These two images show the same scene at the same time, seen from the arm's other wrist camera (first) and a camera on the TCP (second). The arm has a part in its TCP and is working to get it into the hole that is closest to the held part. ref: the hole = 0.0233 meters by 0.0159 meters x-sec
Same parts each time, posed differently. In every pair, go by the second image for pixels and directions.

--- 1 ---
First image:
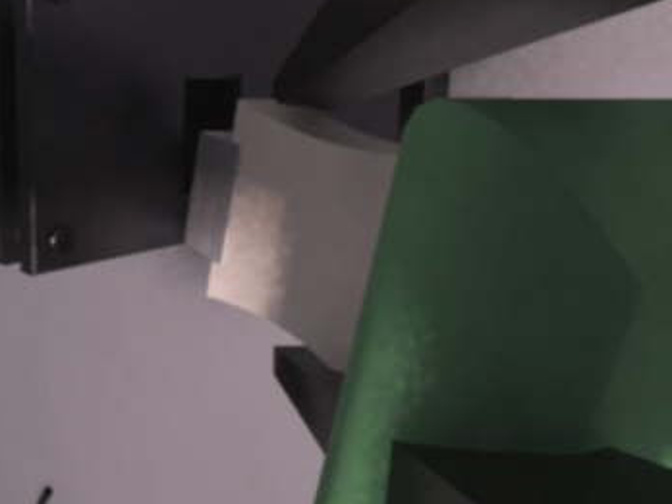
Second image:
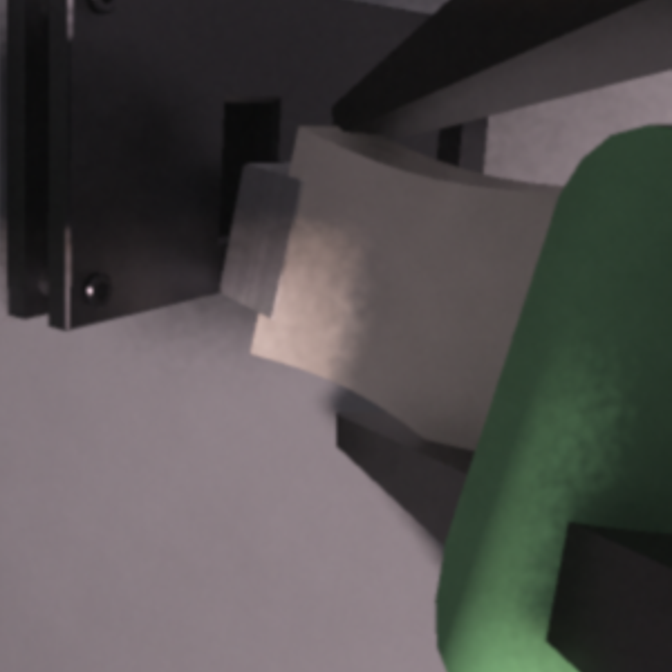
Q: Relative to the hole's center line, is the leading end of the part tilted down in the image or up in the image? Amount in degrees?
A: 12 degrees up

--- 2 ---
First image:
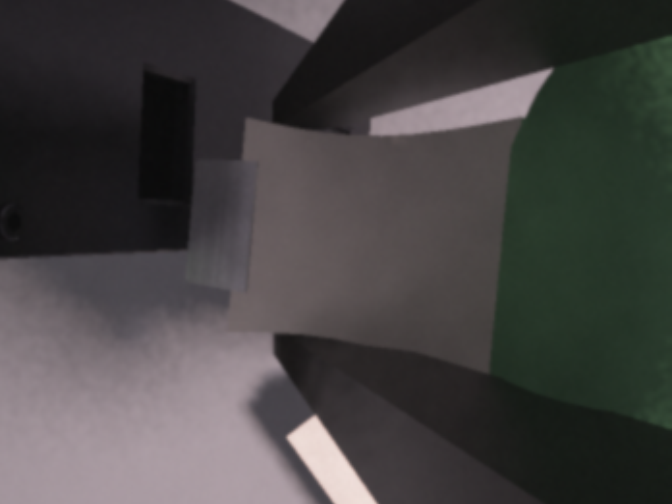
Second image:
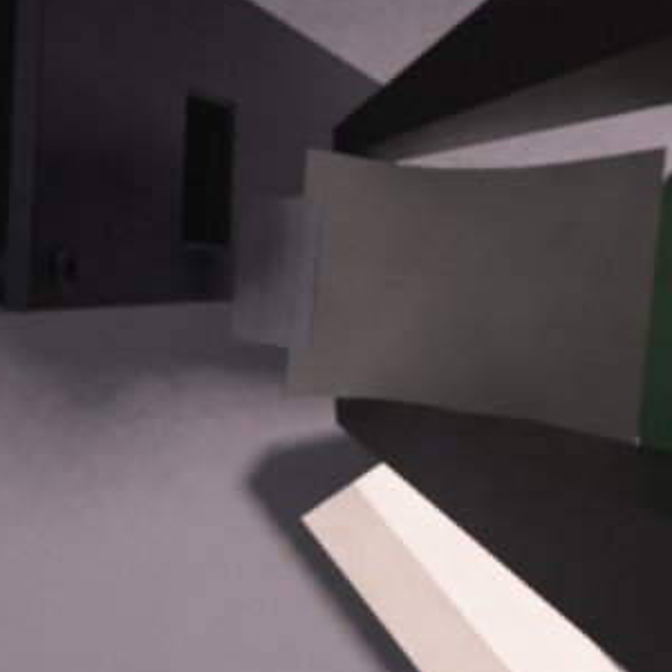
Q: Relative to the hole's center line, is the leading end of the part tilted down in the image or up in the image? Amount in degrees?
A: 3 degrees up

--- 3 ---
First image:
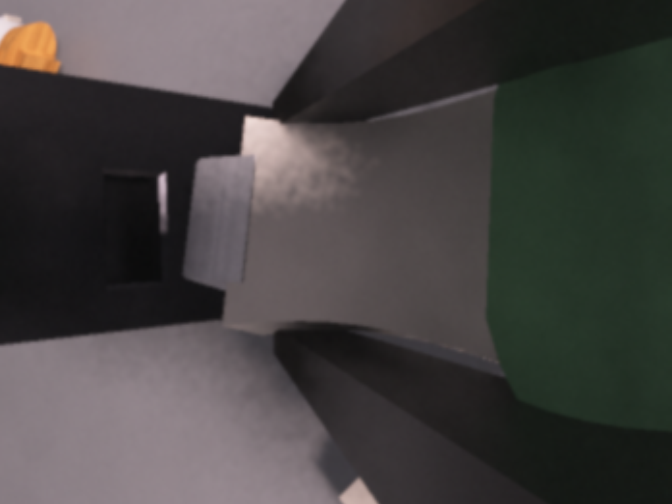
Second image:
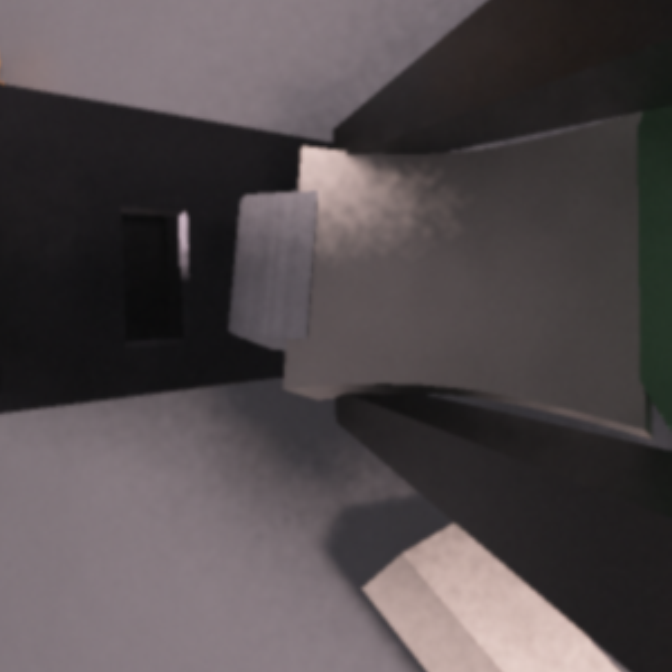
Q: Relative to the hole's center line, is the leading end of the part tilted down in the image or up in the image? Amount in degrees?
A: 3 degrees up

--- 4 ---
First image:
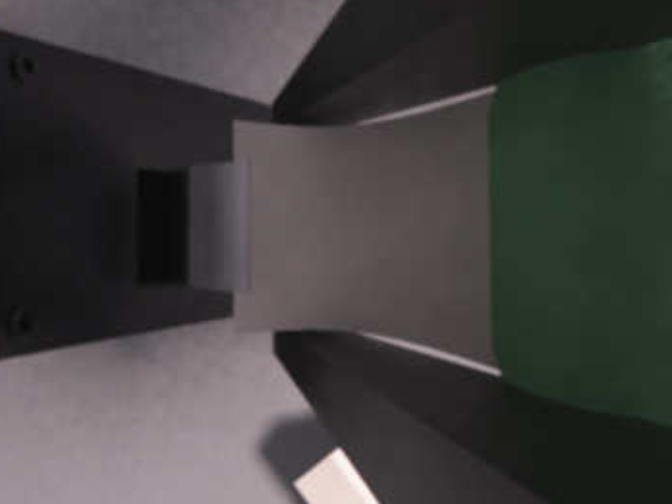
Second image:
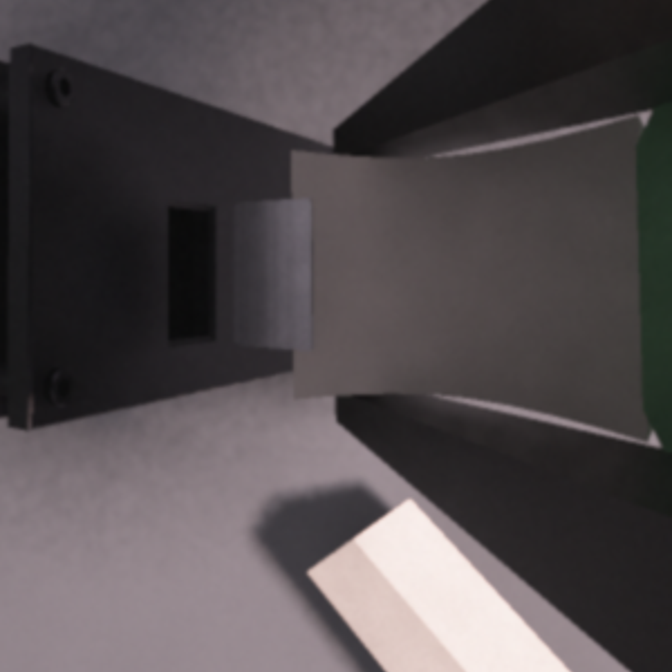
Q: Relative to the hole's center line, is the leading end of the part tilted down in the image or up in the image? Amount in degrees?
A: 0 degrees
